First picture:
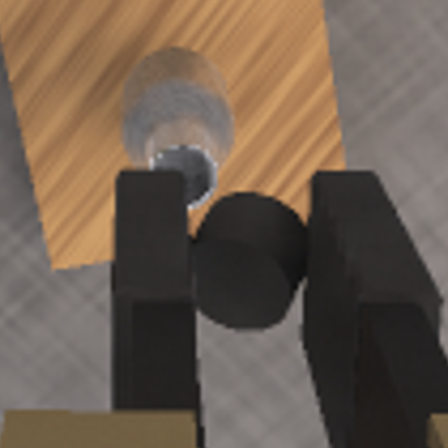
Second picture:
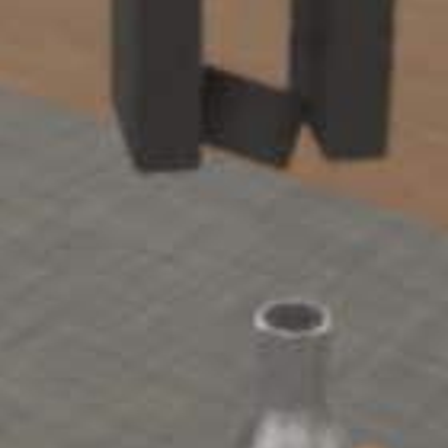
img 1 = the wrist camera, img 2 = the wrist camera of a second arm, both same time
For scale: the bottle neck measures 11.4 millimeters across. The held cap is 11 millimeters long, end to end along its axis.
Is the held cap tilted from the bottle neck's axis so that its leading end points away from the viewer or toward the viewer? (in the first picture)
Toward

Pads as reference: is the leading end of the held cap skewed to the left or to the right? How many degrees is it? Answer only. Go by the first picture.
Right, 21°

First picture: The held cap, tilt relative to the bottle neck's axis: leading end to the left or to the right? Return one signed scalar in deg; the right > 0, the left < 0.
24

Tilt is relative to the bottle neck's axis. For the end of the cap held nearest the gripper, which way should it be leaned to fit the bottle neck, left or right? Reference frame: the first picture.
right

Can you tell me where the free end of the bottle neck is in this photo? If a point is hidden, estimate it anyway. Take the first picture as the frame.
(183, 178)

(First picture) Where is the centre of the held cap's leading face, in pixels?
(258, 237)

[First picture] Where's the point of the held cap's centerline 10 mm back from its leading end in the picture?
(236, 281)

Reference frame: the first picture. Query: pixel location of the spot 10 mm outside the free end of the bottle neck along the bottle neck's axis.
(185, 198)

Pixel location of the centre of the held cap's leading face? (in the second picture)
(233, 153)

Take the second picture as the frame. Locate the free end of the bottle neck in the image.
(293, 316)

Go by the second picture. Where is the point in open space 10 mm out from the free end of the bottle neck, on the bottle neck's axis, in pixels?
(295, 257)

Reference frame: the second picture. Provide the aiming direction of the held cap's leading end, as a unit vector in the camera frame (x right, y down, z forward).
[-0.32, 0.95, -0.04]

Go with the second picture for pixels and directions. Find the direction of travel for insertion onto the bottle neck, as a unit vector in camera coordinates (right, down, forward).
[-0.01, 0.94, 0.34]

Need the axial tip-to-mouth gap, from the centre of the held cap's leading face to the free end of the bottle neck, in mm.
27.7 mm

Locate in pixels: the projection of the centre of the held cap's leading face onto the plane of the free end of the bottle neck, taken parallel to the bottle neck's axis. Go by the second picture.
(230, 323)

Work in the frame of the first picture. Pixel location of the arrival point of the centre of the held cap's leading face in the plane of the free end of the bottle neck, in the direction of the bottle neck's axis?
(243, 175)

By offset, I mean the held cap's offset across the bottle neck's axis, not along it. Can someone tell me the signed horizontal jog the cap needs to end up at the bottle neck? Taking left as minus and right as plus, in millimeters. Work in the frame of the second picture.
+9.5 mm

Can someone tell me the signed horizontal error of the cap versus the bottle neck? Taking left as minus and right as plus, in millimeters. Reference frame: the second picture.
-9.5 mm
